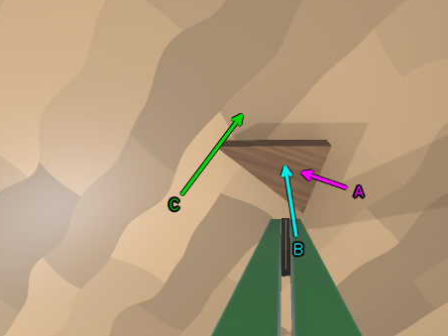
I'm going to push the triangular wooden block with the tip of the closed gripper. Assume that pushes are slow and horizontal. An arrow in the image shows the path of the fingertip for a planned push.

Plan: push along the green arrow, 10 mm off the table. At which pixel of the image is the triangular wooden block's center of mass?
(284, 165)

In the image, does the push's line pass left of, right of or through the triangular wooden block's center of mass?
Left of it

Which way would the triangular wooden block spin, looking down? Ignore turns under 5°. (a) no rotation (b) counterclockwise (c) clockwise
c
